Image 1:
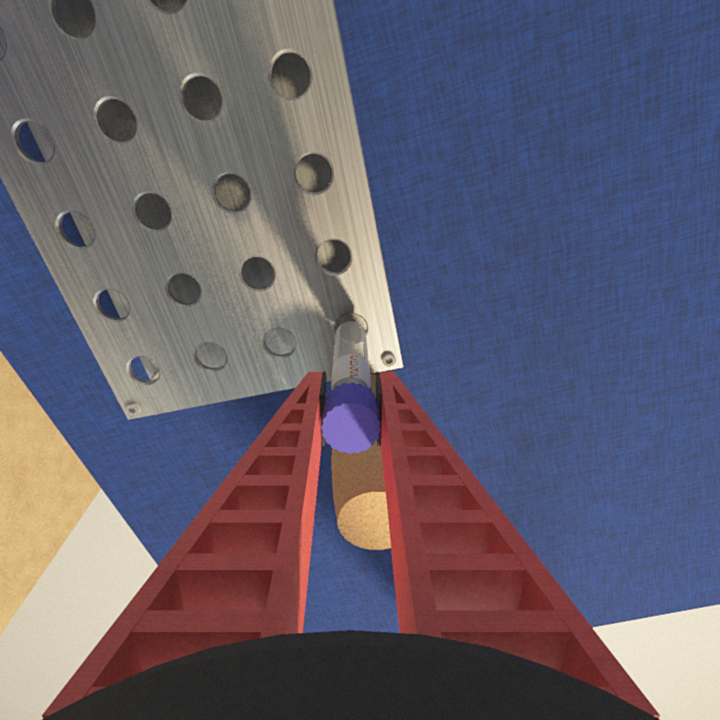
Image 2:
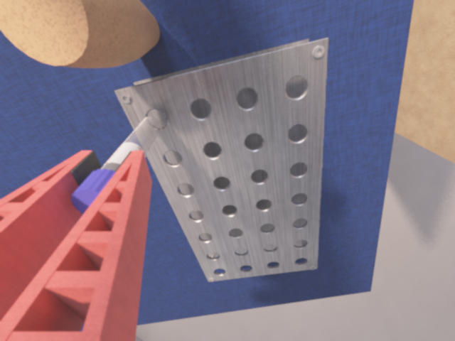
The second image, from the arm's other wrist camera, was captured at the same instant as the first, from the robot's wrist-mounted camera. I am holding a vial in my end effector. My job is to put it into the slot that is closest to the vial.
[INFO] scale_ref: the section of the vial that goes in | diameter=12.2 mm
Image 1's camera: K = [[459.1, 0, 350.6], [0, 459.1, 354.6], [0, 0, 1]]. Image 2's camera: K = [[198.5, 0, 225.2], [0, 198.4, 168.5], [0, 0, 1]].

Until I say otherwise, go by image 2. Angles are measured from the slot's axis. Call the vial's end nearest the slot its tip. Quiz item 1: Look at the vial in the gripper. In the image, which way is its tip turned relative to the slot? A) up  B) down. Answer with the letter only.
A

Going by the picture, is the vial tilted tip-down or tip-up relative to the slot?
tip-up

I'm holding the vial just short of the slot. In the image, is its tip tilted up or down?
Up

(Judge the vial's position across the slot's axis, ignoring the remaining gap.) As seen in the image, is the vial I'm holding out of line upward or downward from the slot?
downward
